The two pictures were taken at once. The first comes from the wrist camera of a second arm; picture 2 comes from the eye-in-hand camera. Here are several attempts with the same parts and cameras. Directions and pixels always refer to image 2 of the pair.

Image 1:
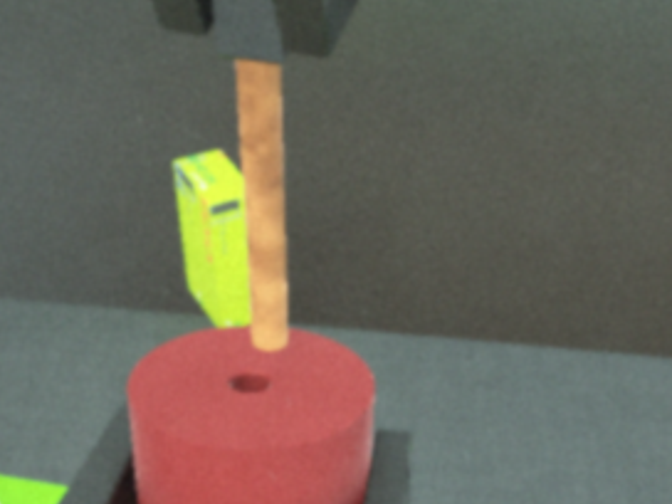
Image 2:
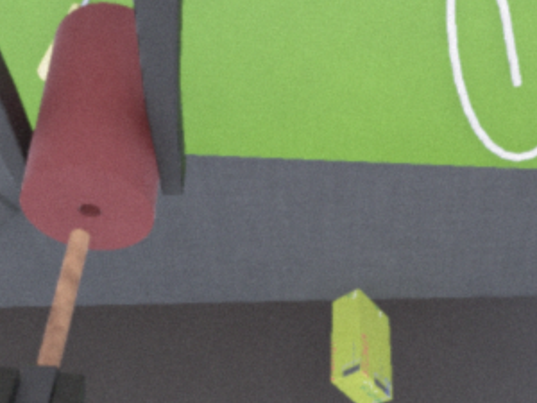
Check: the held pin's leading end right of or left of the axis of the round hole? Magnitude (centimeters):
0.13 cm left
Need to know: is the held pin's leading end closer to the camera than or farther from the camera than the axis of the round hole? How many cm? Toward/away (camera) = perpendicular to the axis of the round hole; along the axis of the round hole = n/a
0.30 cm farther
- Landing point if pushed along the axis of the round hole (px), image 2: (83, 217)

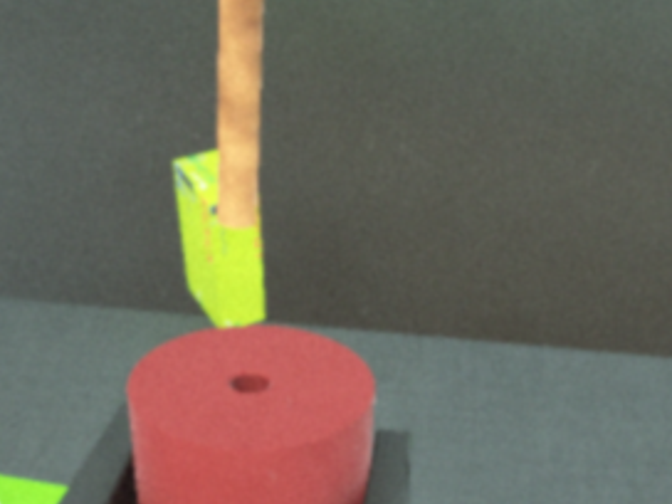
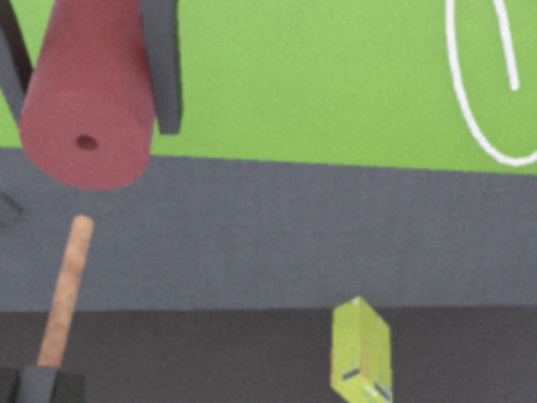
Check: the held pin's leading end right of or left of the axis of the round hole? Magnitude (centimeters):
0.33 cm right
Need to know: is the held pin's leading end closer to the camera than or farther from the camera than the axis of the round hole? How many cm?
0.23 cm farther
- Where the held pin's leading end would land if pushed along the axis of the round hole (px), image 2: (97, 154)

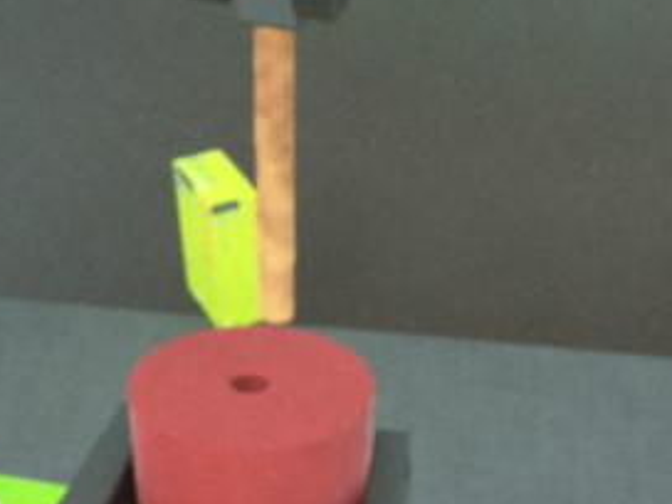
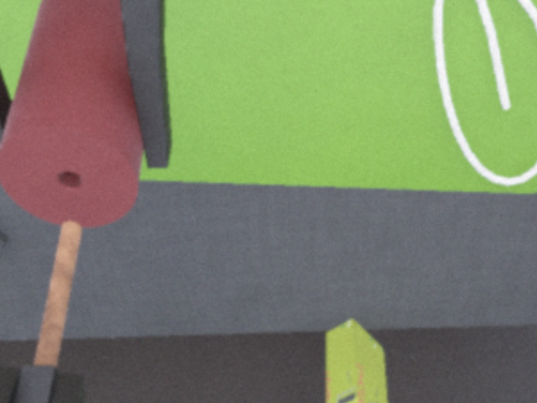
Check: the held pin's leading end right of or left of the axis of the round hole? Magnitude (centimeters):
0.27 cm right
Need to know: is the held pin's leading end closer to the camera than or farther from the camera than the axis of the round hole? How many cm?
1.04 cm farther
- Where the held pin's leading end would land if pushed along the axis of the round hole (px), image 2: (75, 211)

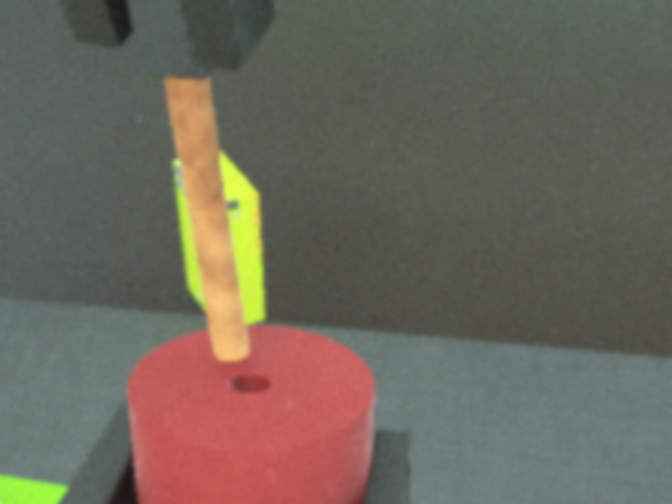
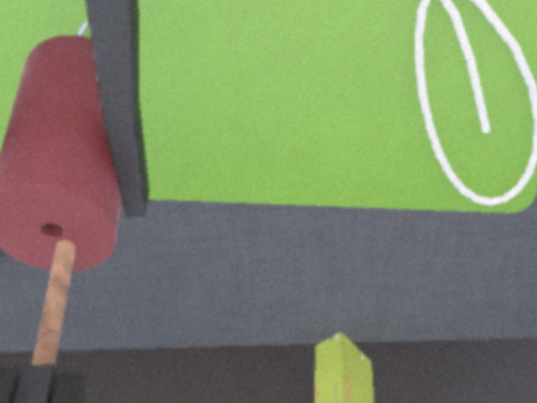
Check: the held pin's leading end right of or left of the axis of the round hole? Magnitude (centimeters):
0.42 cm right
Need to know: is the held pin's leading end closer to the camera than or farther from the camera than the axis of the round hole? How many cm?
0.15 cm farther
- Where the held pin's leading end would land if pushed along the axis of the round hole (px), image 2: (67, 238)

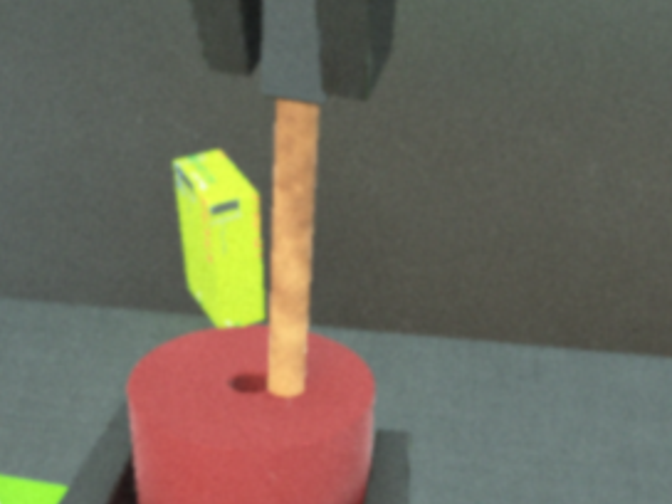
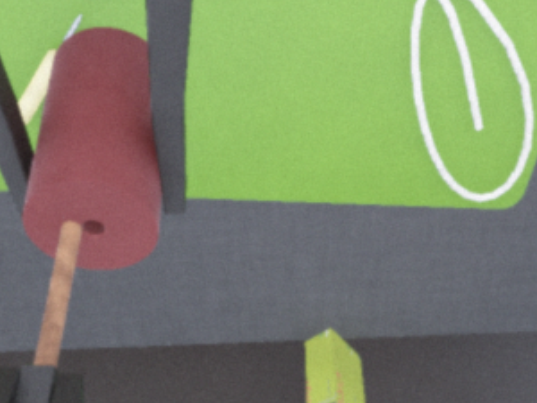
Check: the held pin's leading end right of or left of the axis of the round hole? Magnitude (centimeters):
0.53 cm left
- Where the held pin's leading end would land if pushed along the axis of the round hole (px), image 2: (72, 227)
